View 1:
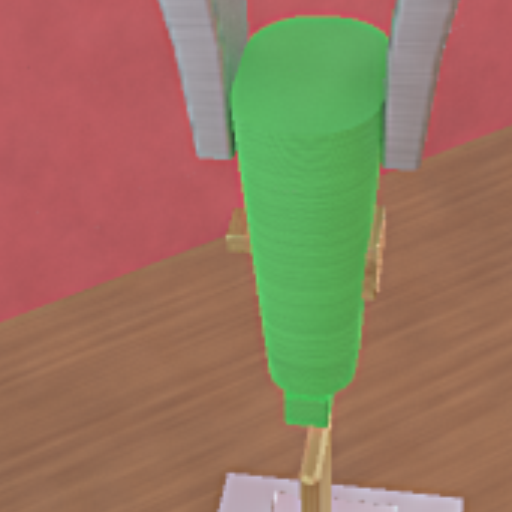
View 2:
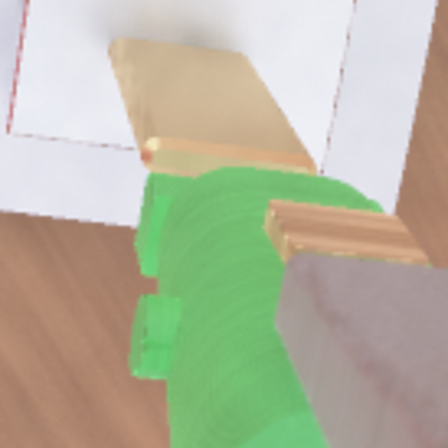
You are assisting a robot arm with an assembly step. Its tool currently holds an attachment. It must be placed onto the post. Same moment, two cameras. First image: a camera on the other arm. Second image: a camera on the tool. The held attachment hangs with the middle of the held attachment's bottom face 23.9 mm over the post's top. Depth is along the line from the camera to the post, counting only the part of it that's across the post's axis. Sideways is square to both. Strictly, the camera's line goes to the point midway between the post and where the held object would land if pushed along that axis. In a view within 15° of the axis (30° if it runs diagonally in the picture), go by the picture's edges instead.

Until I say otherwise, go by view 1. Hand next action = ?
It's lined up and straight, so push it straight on.

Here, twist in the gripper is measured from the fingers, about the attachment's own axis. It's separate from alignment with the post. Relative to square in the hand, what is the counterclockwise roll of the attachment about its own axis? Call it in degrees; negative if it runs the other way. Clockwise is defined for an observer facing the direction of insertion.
0
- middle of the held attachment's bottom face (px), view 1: [315, 379]
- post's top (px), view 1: [315, 442]
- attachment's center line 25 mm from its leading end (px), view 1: [314, 303]
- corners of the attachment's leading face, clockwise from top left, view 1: [304, 333], [344, 336], [327, 429], [284, 424]
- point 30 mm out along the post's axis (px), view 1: [314, 362]
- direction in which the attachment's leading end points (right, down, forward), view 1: [0.06, 0.60, 0.80]
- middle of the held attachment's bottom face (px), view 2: [257, 224]
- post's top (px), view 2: [231, 166]
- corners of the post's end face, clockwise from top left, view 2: [154, 147], [310, 167], [307, 185], [150, 165]
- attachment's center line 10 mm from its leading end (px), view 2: [270, 252]
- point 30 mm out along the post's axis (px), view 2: [266, 242]
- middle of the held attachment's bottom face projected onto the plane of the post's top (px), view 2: [230, 165]
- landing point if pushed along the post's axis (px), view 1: [316, 441]

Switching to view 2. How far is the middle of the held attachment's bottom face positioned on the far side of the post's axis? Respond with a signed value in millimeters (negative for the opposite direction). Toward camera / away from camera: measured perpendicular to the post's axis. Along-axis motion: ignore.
0
